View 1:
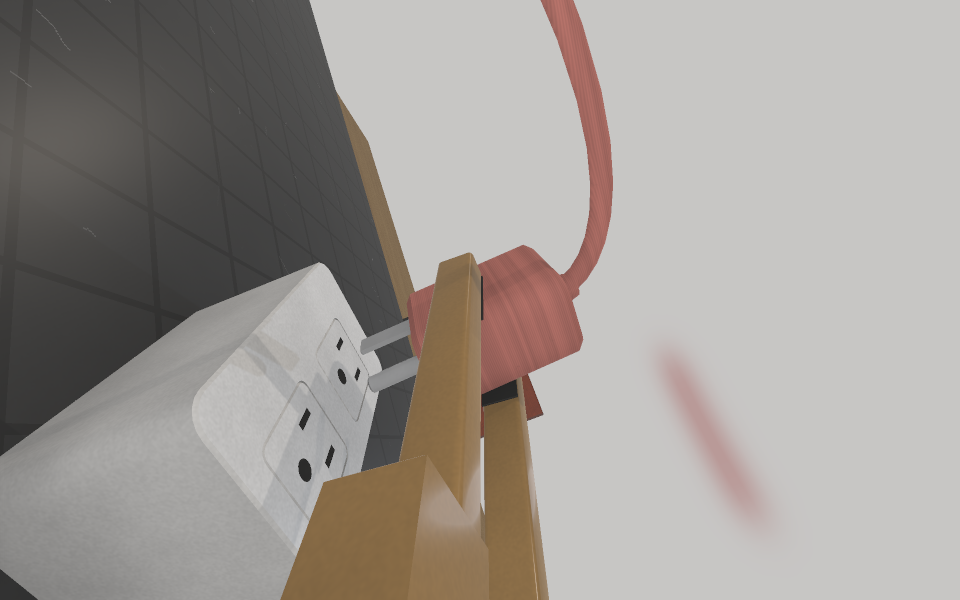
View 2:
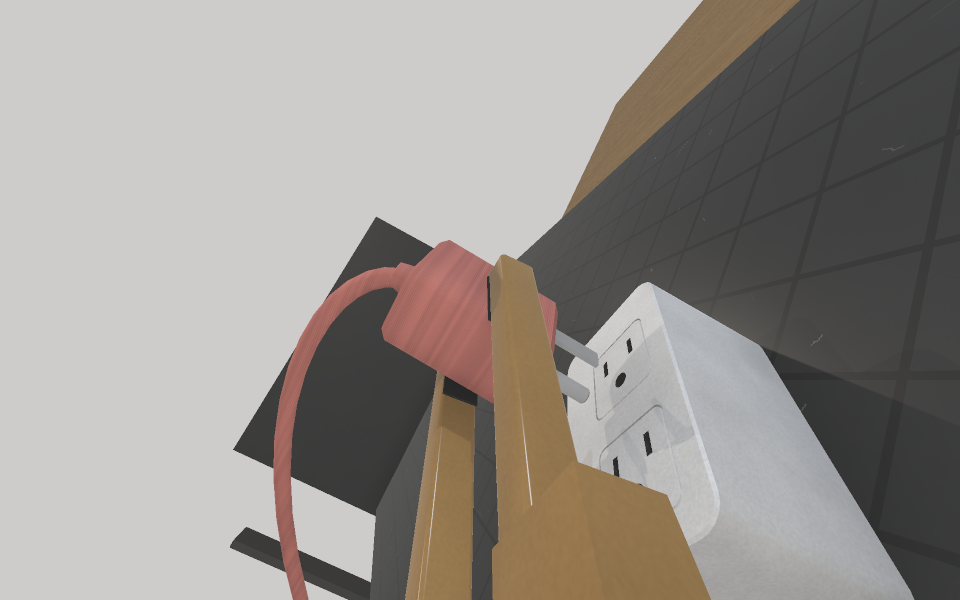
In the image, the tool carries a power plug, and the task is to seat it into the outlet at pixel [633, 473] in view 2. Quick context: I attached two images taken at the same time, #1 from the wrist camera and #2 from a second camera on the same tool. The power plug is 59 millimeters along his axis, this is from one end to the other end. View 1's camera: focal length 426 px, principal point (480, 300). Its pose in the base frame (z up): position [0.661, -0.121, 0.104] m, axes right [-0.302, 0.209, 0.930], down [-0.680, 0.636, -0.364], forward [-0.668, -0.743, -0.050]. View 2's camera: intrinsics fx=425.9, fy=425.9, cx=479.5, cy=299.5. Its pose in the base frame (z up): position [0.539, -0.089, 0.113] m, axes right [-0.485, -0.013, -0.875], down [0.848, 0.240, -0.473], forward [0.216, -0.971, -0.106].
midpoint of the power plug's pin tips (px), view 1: (370, 373)
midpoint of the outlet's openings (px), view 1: (312, 452)
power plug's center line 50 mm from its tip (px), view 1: (526, 304)
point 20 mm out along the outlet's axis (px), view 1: (388, 422)
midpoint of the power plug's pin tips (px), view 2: (585, 385)
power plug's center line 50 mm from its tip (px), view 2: (440, 299)
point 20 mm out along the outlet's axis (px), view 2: (564, 437)
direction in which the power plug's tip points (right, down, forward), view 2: [0.86, 0.51, 0.03]
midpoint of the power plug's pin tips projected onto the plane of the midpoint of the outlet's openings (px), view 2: (619, 403)
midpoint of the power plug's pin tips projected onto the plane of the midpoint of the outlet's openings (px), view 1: (333, 388)

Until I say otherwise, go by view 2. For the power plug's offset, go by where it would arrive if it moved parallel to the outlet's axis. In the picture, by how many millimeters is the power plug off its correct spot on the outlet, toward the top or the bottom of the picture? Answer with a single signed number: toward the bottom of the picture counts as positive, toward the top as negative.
-14.9 mm

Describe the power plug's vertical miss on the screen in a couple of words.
Too far up

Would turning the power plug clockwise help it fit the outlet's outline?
Yes.

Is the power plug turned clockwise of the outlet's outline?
No.

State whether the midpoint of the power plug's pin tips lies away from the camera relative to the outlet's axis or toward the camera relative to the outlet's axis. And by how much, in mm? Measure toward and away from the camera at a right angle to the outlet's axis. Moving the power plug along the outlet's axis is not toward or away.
away, 20.5 mm

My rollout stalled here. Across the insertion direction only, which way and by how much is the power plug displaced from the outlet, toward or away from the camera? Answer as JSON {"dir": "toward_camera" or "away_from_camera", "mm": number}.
{"dir": "away_from_camera", "mm": 20.5}

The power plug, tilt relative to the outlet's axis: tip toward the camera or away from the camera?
toward

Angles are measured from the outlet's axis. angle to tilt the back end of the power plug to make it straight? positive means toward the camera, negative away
+4.2°

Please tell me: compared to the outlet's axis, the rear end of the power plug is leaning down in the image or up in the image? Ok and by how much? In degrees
up, 2.7°

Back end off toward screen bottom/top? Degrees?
Toward screen top, 2.7°

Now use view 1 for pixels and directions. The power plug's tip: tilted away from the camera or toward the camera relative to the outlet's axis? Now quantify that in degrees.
toward, 4.0°

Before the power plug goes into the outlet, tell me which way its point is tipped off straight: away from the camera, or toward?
Toward
